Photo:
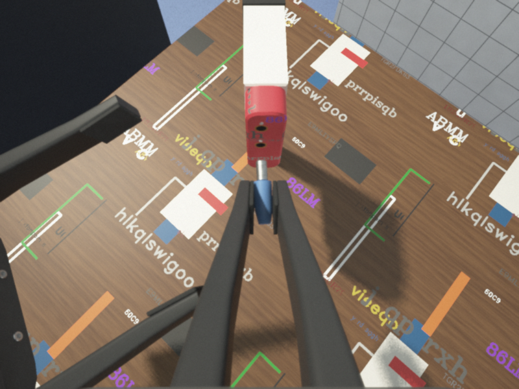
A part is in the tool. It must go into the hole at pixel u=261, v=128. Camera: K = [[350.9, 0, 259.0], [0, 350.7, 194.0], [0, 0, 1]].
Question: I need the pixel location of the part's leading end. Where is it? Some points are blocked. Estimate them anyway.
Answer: [261, 160]
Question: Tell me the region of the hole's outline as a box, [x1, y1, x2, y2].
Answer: [255, 125, 266, 130]
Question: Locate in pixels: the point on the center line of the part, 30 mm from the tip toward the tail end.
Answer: [264, 220]
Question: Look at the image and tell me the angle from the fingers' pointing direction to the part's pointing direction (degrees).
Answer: 50°
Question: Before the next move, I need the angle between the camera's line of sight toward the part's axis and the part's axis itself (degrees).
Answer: 75°
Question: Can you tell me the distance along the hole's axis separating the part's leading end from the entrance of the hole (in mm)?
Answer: 23 mm
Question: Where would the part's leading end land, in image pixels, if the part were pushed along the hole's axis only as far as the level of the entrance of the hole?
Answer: [260, 119]
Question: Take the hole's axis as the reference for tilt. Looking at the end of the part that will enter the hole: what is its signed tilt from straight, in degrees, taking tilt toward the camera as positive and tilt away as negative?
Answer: 9°
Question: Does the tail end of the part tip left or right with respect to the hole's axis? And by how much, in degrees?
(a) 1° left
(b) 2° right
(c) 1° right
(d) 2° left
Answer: b
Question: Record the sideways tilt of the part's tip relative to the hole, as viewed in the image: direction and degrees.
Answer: Left, 2°
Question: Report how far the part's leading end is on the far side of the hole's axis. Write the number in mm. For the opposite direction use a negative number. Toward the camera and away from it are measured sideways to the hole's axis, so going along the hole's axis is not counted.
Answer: -10
